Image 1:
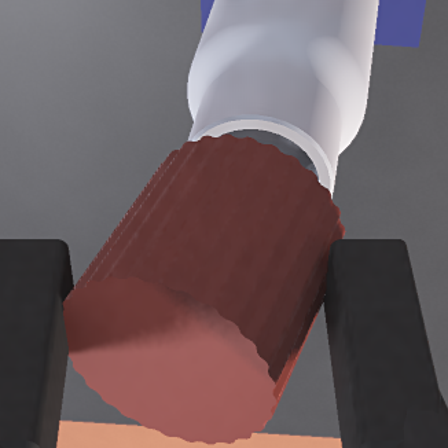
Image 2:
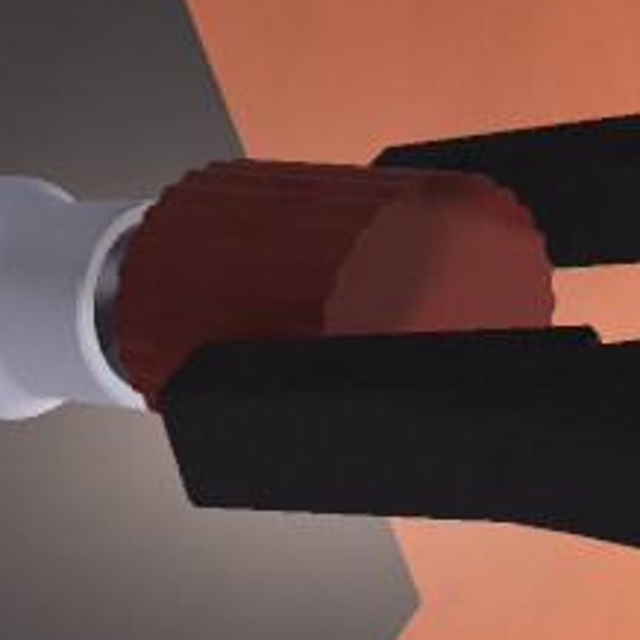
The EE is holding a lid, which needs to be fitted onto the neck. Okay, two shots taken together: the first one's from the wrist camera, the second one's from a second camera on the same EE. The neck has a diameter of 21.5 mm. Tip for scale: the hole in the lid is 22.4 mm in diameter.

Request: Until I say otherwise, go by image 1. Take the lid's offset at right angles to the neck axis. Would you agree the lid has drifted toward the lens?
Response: Yes
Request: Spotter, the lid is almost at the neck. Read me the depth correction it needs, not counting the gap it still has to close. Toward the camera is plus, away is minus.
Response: -1.0 mm
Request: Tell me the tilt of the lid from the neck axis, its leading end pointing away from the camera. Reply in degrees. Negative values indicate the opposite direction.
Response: -2
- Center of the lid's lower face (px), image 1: (246, 221)
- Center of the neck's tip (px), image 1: (255, 182)
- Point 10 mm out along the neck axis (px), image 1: (244, 229)
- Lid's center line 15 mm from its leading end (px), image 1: (203, 297)
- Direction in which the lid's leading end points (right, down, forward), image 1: [0.38, -0.69, 0.62]
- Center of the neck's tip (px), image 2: (154, 305)
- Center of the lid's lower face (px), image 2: (226, 298)
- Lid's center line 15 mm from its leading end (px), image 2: (337, 320)
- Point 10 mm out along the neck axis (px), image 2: (231, 308)
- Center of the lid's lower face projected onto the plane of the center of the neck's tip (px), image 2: (152, 295)
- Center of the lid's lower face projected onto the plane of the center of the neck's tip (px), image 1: (256, 176)
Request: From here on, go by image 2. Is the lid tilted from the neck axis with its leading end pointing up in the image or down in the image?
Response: Up
